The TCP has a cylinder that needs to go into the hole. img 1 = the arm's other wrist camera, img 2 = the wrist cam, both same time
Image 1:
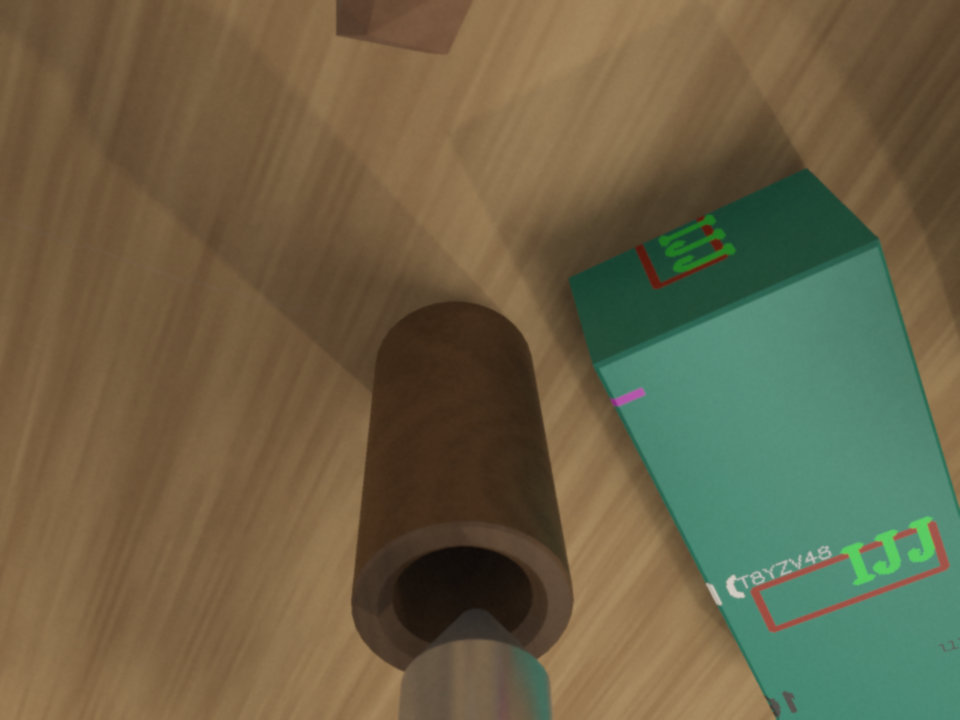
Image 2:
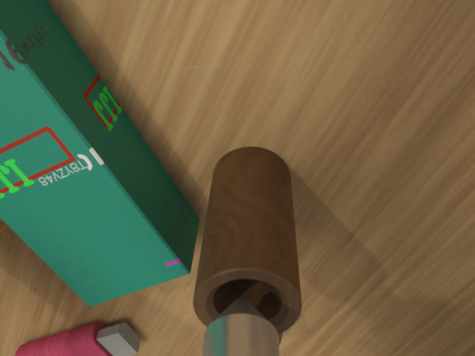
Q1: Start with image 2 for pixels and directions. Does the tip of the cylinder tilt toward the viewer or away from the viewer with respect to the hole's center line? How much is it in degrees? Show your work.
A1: If it were straight, the cylinder would be seen about 50° from end-on
It's seen about 48° from end-on
Its rear end leans 50 - 48 = 2° toward the viewer, so its tip points away from the viewer
Answer: away, 2°
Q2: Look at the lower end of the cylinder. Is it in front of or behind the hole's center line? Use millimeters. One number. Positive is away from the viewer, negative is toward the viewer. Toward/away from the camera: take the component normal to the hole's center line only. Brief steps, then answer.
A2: Image 2: tip at (240, 304), hole at (247, 307)
Image 1: tip at (476, 619), hole at (463, 609)
Let g be the gap along the axis, d the offset away from image 2's camera, and s the offset to the right in image 2
s ≈ -1.5 mm
In image 2 it looks -0.7 mm out along the axis: 0.77 g + 0.63 d + 0.01 s = -0.7
In image 1 it looks 1.2 mm out along the axis: 0.72 g - 0.7 d - 0.03 s = 1.2
Solving: g = 0.3 mm, d = -1.4 mm
Answer: -1.4
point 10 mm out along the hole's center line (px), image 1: (465, 679)
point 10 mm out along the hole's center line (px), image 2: (245, 344)
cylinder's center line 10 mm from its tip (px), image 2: (240, 340)
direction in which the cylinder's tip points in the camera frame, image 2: [0.00, -0.54, 0.84]
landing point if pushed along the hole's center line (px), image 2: (240, 303)
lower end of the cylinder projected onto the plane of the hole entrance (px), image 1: (476, 618)
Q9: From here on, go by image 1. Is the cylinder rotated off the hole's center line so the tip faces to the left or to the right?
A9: right
